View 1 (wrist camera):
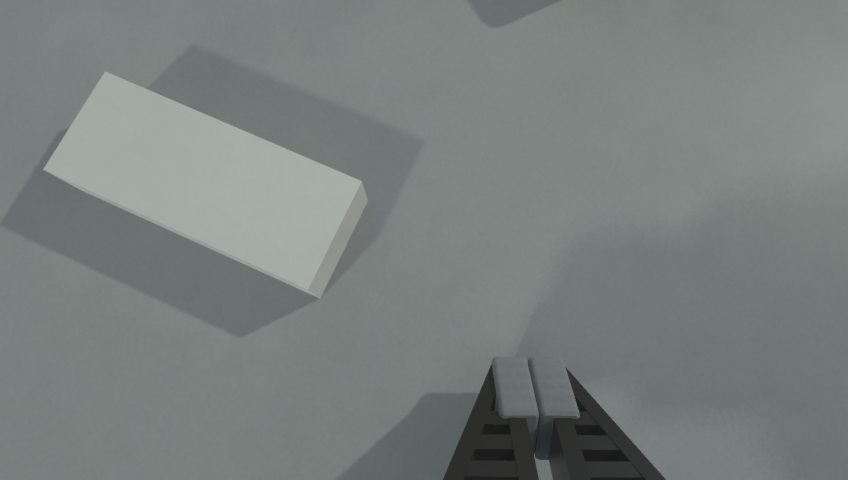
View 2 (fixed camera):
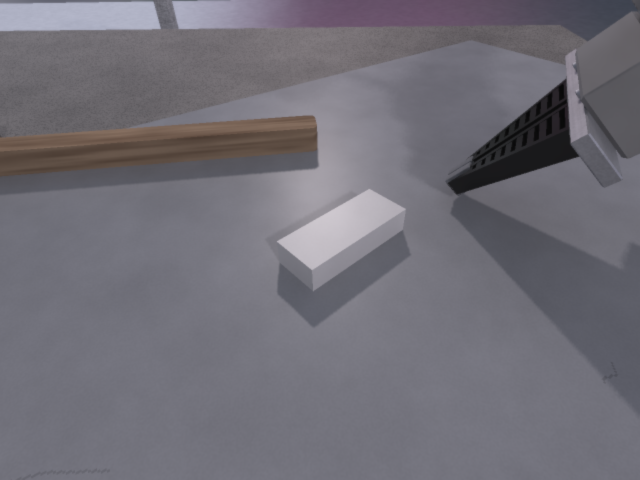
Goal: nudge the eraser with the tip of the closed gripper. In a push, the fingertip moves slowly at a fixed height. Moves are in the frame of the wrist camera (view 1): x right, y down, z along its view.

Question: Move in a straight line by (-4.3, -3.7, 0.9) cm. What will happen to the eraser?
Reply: It slides, and turns counterclockwise by about 10° (seen from above).
